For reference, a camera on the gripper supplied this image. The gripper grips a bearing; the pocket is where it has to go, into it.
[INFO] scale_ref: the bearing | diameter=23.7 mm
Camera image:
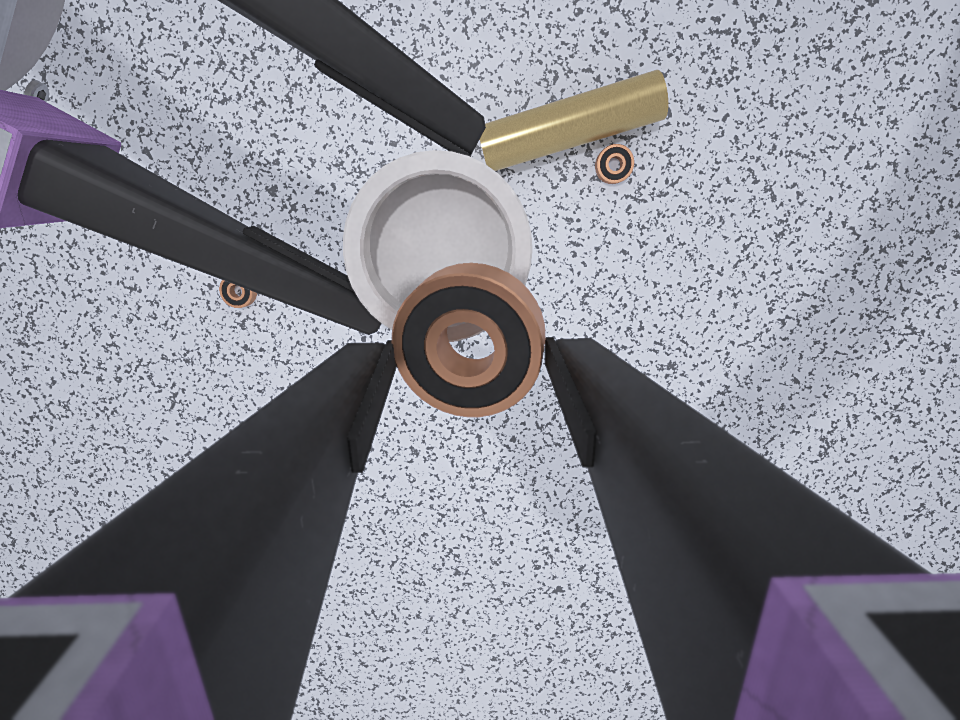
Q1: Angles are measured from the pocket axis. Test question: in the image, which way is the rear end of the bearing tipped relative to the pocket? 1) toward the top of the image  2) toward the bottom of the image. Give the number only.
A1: 2

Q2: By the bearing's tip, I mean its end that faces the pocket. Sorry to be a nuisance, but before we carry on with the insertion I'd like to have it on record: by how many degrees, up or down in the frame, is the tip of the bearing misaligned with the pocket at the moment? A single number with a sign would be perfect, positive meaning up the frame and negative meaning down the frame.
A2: +4°

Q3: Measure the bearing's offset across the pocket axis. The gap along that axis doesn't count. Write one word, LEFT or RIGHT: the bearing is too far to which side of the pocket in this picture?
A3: RIGHT

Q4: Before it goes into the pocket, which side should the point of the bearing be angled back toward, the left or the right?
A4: It should be angled back toward the left.

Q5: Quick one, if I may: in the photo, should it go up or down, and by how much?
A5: Up, 12.8 mm
